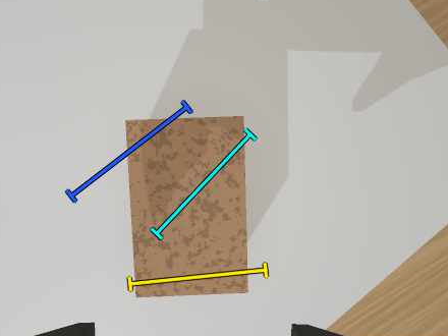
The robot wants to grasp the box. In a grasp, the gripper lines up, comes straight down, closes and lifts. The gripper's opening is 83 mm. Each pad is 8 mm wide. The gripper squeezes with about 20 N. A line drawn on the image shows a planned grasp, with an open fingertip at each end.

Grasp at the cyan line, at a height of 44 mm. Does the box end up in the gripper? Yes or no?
No
